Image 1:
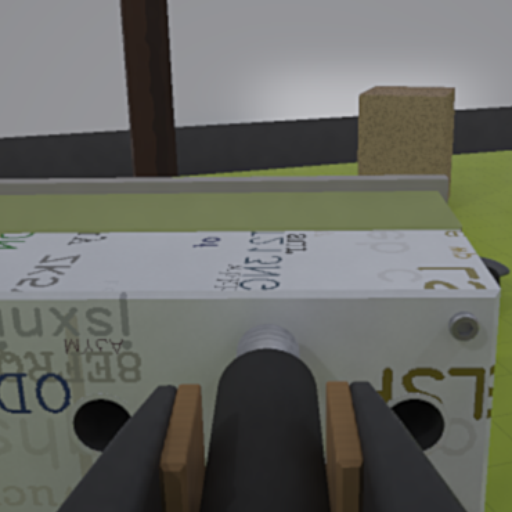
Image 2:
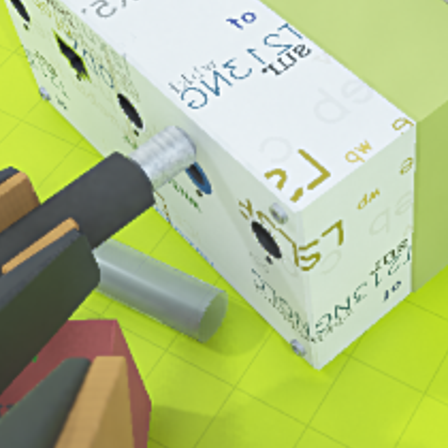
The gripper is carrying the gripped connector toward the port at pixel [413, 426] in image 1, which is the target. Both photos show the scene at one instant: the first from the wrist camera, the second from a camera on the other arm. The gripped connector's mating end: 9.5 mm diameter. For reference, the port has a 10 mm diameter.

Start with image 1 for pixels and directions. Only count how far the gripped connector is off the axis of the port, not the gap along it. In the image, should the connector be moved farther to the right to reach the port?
Yes
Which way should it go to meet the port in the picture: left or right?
Right
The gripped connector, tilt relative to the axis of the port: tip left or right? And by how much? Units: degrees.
2.3 degrees left
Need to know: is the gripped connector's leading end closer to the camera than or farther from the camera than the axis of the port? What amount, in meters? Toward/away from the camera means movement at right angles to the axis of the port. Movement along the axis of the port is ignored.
0.016 m closer
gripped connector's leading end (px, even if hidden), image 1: (268, 348)
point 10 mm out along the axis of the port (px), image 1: (422, 462)
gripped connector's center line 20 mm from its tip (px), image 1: (266, 417)
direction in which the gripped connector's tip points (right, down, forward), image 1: [-0.01, -0.30, 0.95]
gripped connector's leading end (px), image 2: (186, 140)
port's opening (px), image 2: (266, 239)
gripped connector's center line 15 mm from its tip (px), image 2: (130, 181)
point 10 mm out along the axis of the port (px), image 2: (229, 267)
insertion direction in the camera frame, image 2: [0.74, -0.55, 0.40]
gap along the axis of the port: 0.001 m
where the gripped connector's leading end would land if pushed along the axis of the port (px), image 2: (191, 137)
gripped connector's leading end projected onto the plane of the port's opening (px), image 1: (268, 344)
